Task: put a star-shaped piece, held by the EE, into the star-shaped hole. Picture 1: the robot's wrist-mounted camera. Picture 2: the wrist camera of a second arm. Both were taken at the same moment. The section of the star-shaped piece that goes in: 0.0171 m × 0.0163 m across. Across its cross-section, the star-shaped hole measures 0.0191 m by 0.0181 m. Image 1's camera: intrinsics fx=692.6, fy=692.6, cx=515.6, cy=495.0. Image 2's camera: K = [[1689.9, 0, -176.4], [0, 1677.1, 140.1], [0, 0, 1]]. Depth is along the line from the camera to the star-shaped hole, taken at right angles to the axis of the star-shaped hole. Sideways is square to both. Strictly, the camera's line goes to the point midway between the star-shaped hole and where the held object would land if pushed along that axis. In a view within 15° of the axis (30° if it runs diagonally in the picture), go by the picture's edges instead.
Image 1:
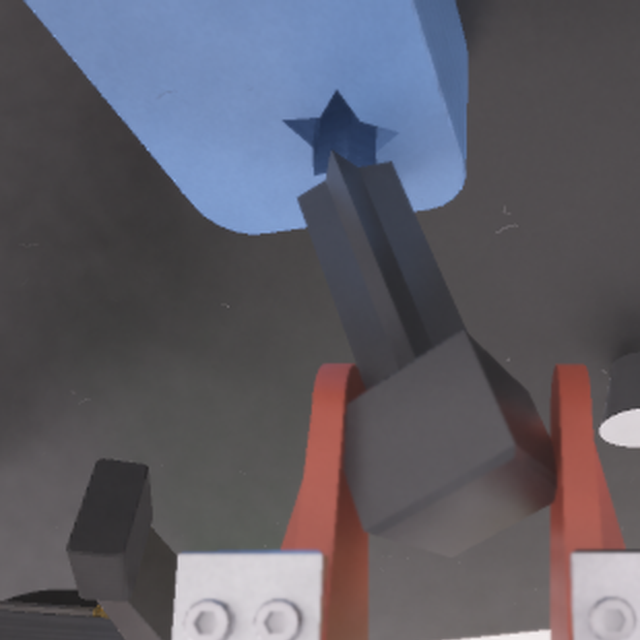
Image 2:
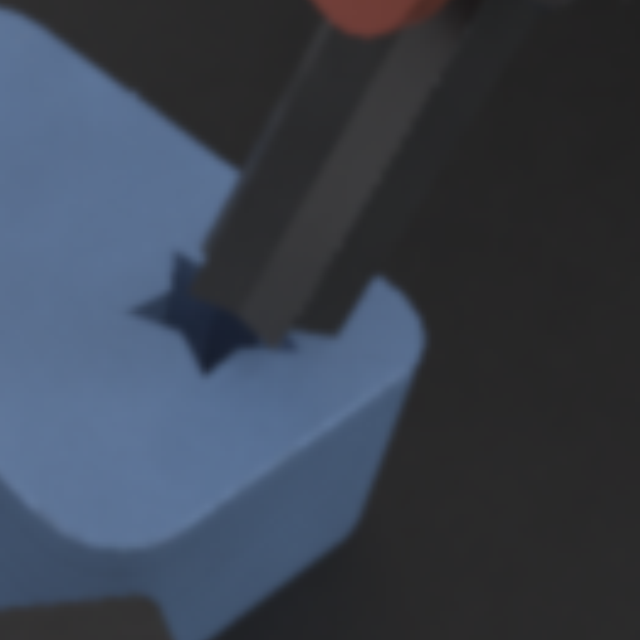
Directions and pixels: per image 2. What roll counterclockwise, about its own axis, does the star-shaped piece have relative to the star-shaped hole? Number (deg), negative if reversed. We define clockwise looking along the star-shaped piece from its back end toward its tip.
13
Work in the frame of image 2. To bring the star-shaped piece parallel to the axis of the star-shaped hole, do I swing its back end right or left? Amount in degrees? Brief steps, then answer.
Tip at (257, 300)
30 mm back along its center line: (394, 62)
If it were straight, that would be at (316, 82)
The difference has a component of 73.4 px right
At about 11.01 px/mm, that's 73.4 / 11.01 = 6.7 mm
Its back end leans asin(6.7 / 30) = 13° that way, so its tip points left
Answer: 13° left
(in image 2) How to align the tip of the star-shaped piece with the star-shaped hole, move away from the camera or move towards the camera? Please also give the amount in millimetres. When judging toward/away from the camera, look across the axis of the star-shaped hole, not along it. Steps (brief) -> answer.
Image 2: tip at (257, 300), star-shaped hole at (216, 311)
Image 1: tip at (349, 191), star-shaped hole at (342, 142)
Let g be the gap along the axis, d the offset away from image 2's camera, and s the offset to the right in image 2
s ≈ 3.8 mm
In image 2 it looks 2.2 mm out along the axis: 0.69 g + 0.72 d - 0.01 s = 2.2
In image 1 it looks 7.4 mm out along the axis: 0.69 g - 0.63 d + 0.35 s = 7.4
Solving: g = 6.2 mm, d = -2.8 mm
Answer: 2.8 mm away
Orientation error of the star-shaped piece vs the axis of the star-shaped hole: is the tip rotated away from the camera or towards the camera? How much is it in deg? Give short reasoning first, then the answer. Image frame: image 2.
If it were straight, the star-shaped piece would be seen about 45° from end-on
It's seen about 62° from end-on
Its back end leans 62 - 45 = 17° away from the camera, so its tip points towards the camera
Answer: 17° towards
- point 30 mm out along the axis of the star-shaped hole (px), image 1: (327, 289)
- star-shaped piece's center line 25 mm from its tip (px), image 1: (393, 301)
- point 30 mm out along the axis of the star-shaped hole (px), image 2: (268, 104)
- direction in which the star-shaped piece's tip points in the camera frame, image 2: [-0.32, 0.82, 0.48]
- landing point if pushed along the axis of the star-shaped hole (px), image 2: (246, 339)
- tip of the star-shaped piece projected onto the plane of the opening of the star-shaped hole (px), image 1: (352, 164)
